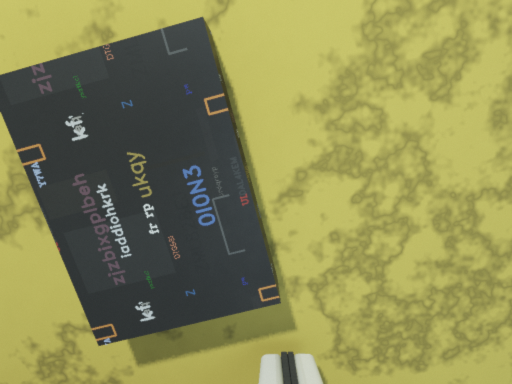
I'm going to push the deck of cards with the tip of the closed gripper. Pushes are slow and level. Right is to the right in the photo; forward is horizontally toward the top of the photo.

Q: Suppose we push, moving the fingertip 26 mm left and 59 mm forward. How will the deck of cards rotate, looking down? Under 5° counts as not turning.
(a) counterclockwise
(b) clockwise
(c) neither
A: a
